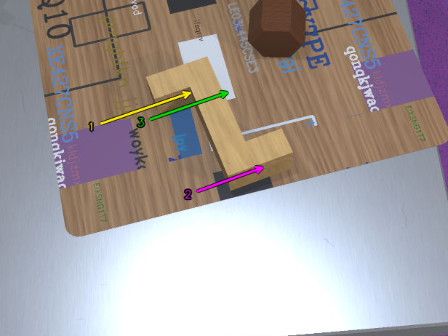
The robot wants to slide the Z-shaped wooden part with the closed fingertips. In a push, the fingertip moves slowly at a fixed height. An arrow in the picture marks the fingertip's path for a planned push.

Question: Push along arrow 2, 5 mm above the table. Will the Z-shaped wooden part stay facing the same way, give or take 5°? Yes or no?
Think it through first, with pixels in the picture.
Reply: The push goes from [197, 191] to [262, 167].
In the picture, it goes mostly right.
The center of mass is at [218, 121]. Projected to the push's height, it's at [219, 127].
The push's line passes below the center of mass.
Pushing right, below the center of mass, turns it counterclockwise.
Answer: No
